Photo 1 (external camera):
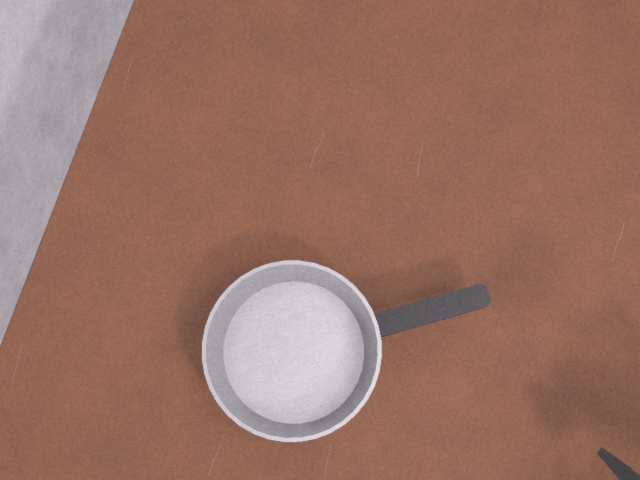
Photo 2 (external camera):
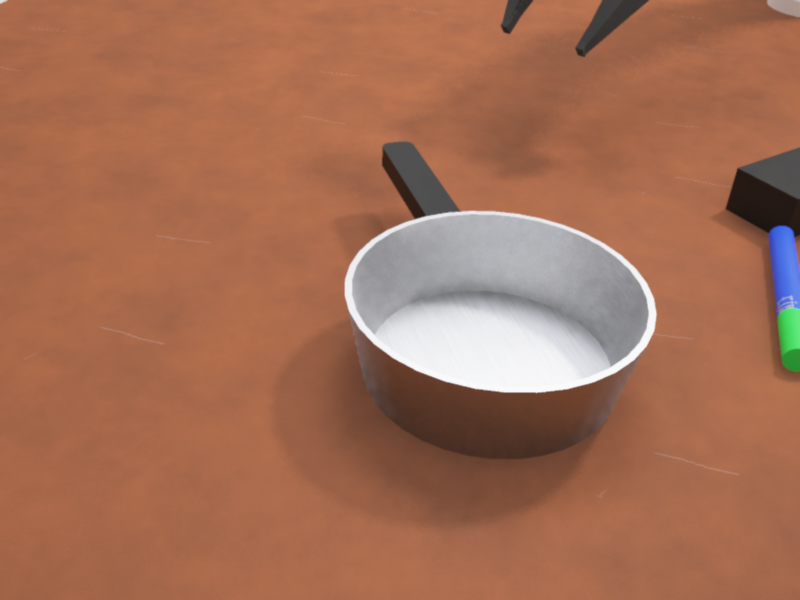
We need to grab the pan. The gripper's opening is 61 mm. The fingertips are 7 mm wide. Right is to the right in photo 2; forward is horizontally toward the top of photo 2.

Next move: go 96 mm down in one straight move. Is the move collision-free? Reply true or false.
false
